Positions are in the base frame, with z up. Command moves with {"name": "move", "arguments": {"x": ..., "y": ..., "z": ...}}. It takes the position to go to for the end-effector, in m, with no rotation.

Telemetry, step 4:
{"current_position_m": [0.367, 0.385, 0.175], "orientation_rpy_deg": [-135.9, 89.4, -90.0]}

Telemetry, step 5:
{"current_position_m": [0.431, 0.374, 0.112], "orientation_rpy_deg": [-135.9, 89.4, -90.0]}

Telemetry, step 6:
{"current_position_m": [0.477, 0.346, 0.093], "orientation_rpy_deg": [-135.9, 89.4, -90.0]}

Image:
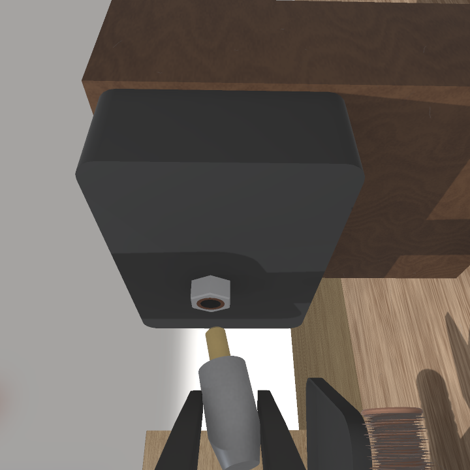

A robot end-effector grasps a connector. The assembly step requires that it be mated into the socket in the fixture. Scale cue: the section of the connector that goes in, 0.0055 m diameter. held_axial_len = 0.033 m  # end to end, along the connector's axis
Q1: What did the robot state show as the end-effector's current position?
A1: [0.477, 0.346, 0.093]

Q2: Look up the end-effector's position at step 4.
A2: [0.367, 0.385, 0.175]

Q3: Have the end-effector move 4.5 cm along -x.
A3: {"name": "move", "arguments": {"x": 0.432, "y": 0.346, "z": 0.093}}
